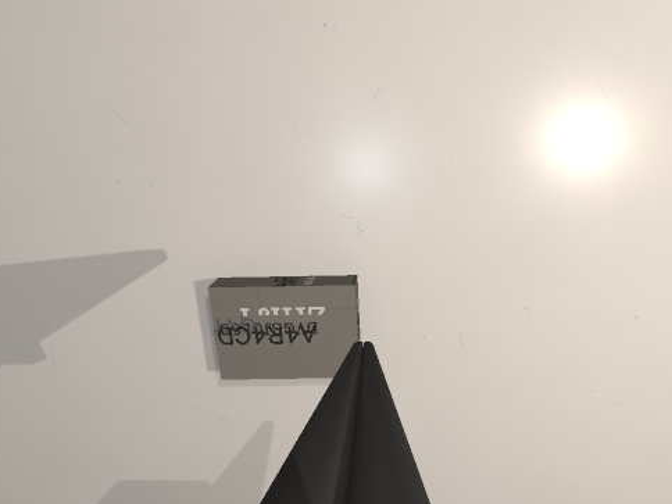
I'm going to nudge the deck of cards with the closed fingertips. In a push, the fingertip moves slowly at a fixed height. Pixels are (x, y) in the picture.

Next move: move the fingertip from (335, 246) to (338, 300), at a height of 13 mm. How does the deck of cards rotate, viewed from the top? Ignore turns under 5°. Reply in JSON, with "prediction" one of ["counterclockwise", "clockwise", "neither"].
{"prediction": "clockwise"}
